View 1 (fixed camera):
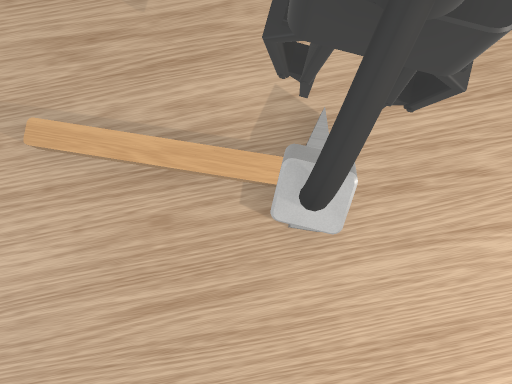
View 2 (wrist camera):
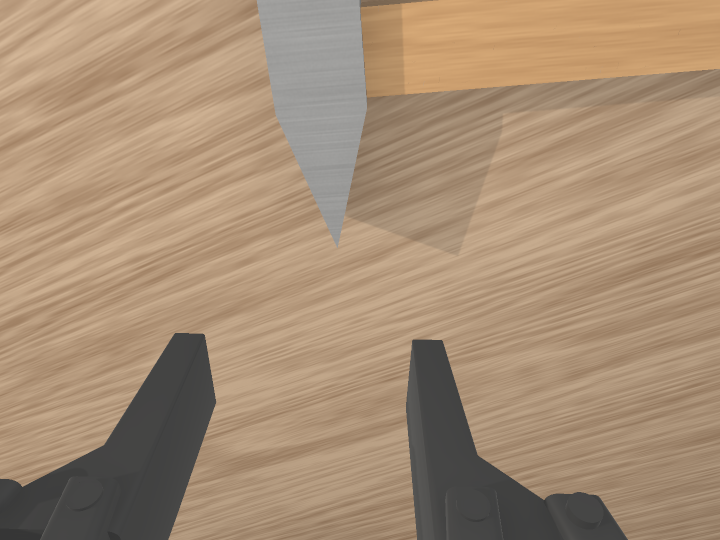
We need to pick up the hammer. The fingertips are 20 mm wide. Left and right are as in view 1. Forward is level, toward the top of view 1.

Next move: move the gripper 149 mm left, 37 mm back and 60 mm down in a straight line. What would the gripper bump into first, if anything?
Nothing
